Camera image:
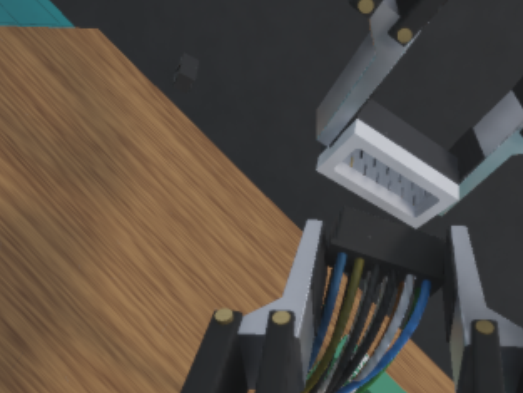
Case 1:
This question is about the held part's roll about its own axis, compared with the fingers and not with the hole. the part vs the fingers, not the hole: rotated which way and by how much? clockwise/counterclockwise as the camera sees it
clockwise, 18.7°
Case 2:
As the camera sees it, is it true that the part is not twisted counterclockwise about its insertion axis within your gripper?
Yes
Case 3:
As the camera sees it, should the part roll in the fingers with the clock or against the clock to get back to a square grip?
against the clock
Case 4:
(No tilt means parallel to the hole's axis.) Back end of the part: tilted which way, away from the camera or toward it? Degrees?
Away from the camera, 4.9°
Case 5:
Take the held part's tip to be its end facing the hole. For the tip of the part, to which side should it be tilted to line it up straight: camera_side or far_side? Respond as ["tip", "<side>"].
["tip", "far_side"]
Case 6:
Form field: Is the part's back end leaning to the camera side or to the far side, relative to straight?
The back end leans 4.9° to the far side.
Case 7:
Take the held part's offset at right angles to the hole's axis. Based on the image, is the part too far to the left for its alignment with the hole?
No
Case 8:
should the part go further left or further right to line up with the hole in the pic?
further left
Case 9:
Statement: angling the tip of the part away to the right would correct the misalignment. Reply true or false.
false
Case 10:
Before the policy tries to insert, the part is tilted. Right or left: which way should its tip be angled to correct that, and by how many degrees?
Left, 4.3 degrees
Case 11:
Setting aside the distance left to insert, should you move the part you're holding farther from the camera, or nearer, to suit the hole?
Nearer
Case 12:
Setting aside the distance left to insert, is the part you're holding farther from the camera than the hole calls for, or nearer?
Farther
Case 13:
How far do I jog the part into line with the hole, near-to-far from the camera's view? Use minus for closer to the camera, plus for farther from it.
-3 mm
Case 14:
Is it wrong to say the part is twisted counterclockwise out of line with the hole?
No
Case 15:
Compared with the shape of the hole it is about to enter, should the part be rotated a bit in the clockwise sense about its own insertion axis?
Yes
